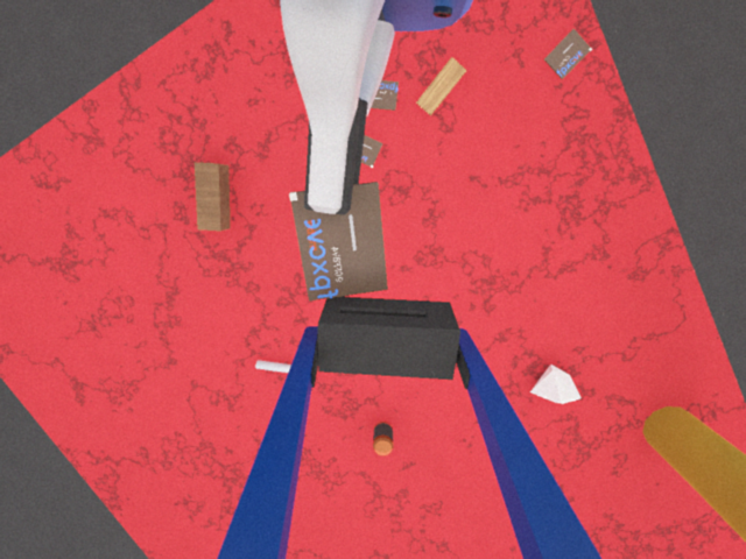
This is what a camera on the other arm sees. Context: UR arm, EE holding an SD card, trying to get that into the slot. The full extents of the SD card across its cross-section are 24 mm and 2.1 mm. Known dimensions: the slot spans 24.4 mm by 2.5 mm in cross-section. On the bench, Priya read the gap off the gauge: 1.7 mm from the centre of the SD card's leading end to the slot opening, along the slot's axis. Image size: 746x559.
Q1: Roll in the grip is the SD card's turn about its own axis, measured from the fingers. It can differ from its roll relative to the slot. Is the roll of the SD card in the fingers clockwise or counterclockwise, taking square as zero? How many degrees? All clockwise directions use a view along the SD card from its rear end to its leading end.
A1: counterclockwise, 14 deg
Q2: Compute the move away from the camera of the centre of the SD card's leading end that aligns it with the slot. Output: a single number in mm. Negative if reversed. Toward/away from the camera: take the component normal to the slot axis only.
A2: -7.4
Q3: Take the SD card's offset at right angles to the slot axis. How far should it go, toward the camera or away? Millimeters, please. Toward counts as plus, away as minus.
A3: +7.4 mm
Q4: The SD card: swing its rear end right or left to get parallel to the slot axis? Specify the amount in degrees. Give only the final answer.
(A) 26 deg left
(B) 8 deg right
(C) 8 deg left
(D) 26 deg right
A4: B
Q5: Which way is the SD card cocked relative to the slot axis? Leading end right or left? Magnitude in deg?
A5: right, 8 deg
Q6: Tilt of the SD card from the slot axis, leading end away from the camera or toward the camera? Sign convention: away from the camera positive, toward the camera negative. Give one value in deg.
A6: -1
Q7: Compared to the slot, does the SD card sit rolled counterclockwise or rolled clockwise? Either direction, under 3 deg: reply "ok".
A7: counterclockwise
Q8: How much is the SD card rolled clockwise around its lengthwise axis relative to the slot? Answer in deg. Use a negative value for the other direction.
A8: -10
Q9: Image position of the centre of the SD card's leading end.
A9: (348, 294)
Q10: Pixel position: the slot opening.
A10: (382, 312)
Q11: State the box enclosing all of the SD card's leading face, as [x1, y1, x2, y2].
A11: [308, 287, 388, 301]
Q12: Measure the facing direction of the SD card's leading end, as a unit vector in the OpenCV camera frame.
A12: [0.11, 0.92, 0.37]
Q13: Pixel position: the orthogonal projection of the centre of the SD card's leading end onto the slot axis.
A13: (382, 306)
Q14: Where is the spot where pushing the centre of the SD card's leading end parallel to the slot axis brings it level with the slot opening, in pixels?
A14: (348, 299)
